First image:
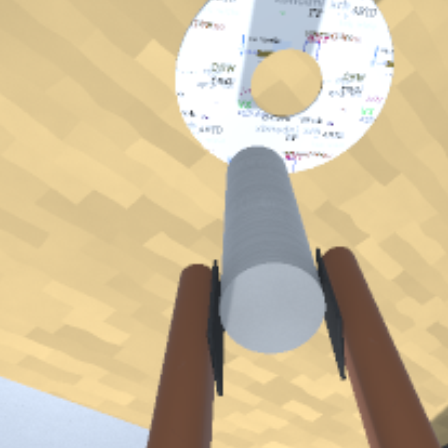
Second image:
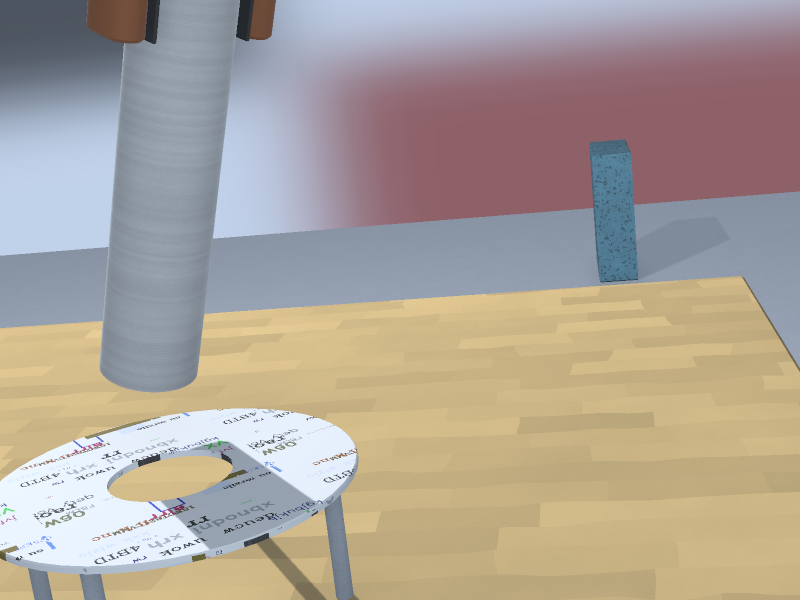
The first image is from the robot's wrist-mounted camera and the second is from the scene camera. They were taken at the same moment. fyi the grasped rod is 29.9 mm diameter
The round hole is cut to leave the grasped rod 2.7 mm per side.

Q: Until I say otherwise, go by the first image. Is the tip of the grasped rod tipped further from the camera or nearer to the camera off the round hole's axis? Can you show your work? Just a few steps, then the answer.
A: If it were straight, the grasped rod would be seen about 36° from end-on
It's seen about 18° from end-on
Its rear end leans 36 - 18 = 18° nearer to the camera, so its tip points further from the camera
So: further
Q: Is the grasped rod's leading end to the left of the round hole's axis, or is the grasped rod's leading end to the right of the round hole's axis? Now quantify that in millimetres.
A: left, 27.7 mm
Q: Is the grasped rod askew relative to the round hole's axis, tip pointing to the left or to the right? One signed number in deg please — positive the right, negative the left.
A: +1
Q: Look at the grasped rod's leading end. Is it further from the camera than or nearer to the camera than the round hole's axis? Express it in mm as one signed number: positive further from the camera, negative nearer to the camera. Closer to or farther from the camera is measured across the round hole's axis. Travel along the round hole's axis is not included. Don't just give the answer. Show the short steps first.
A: The first image: tip at (257, 175), round hole at (287, 84)
The second image: tip at (148, 368), round hole at (170, 474)
Let g be the gap along the axis, d the offset away from the first image's camera, and s the offset to the right in the first image
s ≈ -27.7 mm
In the first image it looks 33.3 mm out along the axis: 0.47 g + 0.88 d + 0.1 s = 33.3
In the second image it looks 33.4 mm out along the axis: 0.93 g + 0.26 d - 0.25 s = 33.4
Solving: g = 20.0 mm, d = 30.3 mm
So: +30.3
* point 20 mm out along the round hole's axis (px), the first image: (295, 104)
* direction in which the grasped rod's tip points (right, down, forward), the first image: [-0.08, -0.38, 0.92]
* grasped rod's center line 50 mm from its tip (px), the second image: (163, 218)
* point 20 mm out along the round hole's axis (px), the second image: (159, 407)
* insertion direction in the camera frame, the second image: [0.11, 0.96, 0.26]
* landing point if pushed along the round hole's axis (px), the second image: (158, 427)
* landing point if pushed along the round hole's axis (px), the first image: (251, 153)
